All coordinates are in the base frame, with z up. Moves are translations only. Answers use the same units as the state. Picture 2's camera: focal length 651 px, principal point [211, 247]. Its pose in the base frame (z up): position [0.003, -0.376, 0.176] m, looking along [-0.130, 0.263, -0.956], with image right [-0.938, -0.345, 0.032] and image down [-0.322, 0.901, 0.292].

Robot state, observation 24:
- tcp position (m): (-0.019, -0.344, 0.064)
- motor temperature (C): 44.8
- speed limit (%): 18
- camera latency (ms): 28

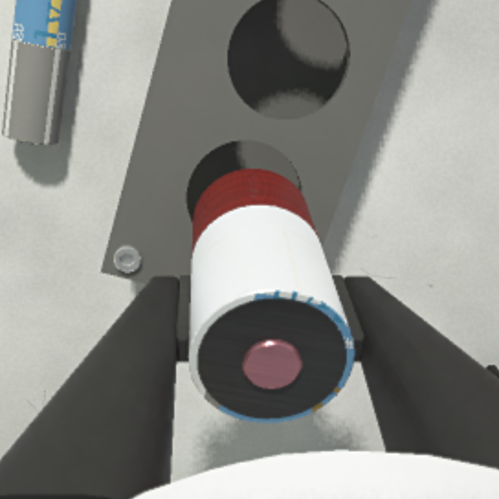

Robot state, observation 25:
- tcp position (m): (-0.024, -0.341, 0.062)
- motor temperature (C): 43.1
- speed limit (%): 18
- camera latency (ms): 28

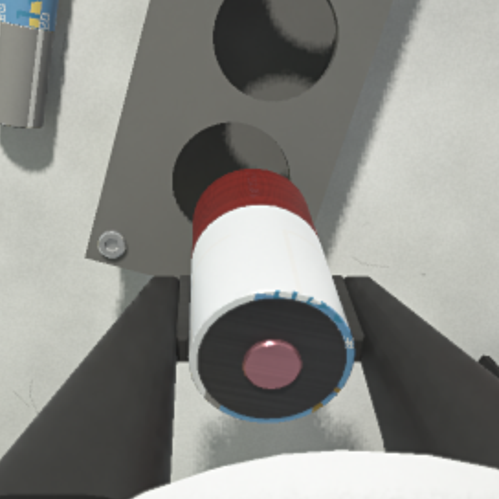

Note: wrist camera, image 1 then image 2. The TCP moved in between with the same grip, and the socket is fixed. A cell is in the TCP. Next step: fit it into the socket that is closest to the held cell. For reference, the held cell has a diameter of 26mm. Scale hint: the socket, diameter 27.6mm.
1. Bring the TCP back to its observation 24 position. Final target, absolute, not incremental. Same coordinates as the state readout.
(-0.019, -0.344, 0.064)
